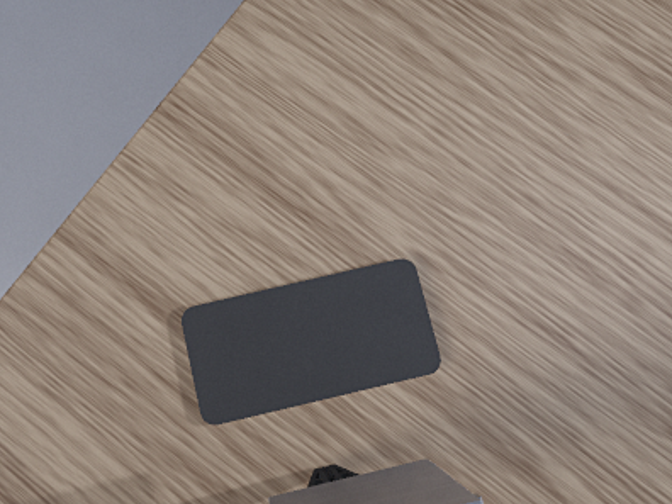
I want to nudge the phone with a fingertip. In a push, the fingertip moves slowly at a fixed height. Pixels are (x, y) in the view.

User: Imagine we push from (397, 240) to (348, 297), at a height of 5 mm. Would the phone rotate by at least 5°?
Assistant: Yes
